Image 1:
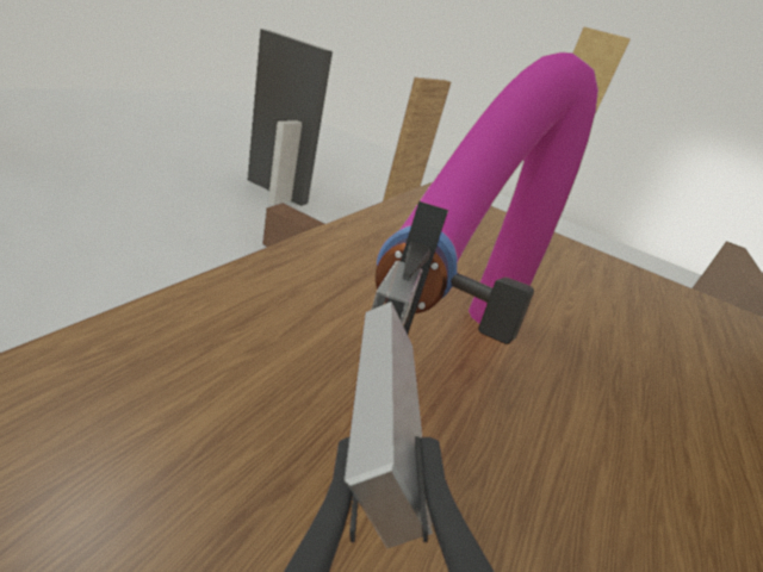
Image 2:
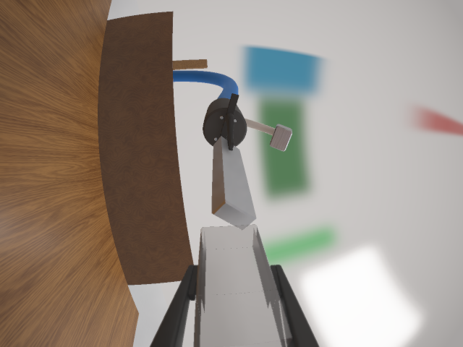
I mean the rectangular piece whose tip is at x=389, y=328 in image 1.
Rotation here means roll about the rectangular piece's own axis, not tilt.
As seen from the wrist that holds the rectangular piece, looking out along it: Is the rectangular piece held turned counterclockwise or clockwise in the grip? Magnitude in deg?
counterclockwise, 24°
